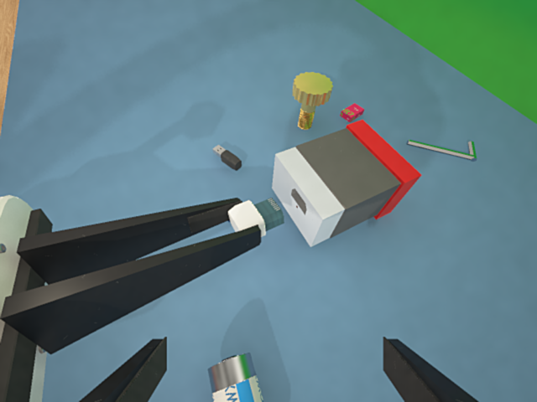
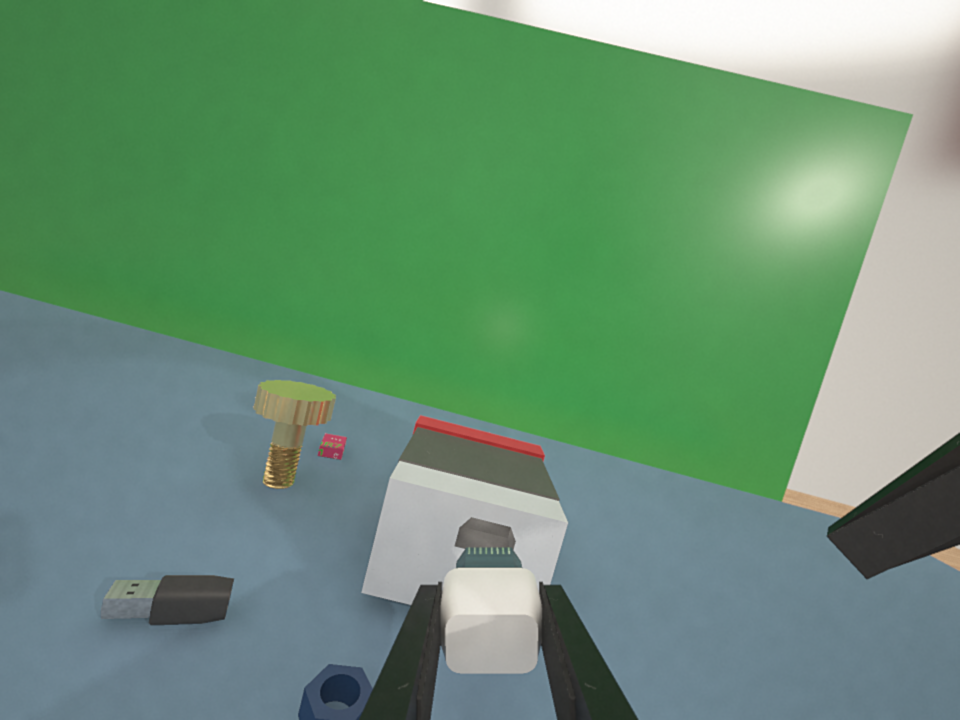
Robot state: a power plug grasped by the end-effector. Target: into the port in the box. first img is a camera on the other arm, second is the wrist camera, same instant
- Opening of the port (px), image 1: [298, 200]
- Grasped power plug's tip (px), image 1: [277, 208]
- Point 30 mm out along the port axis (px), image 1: [262, 215]
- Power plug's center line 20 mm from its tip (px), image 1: [251, 219]
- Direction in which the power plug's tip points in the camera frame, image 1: [0.88, -0.36, 0.30]
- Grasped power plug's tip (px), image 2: [488, 564]
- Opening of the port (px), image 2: [486, 537]
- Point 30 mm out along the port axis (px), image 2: [488, 591]
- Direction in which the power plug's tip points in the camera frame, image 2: [0.00, -0.09, 1.00]
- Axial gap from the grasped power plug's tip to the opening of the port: 18.5 mm
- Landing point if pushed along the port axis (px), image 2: [487, 534]
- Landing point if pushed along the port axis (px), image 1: [299, 199]
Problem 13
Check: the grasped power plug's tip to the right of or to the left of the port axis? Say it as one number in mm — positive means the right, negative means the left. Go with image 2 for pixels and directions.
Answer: 0.4
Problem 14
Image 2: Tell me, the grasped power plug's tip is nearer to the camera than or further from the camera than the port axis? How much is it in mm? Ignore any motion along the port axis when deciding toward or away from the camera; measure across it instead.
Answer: 1.2 mm nearer
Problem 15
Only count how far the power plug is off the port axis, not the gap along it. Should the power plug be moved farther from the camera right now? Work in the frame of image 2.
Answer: Yes
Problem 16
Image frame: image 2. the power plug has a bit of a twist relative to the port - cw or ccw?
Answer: ccw
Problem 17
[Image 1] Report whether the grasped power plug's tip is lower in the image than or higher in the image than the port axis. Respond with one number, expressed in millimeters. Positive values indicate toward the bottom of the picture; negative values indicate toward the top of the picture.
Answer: -0.6
